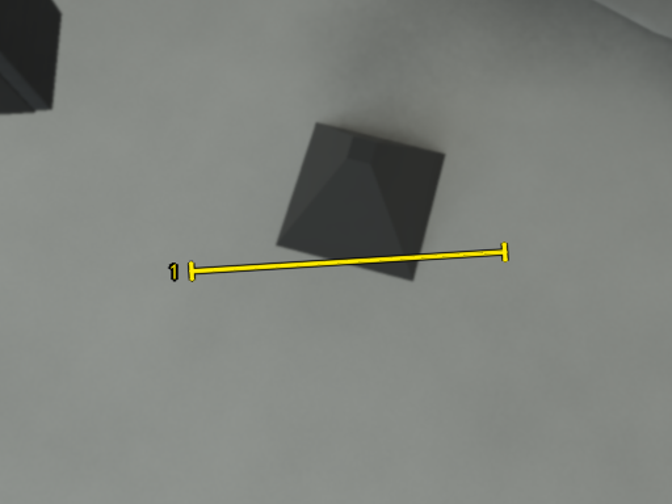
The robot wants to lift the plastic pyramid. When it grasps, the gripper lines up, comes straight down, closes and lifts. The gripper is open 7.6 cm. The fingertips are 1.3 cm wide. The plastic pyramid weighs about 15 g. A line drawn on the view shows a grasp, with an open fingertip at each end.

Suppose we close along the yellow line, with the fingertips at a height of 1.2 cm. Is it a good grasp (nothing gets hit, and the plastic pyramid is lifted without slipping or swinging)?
No
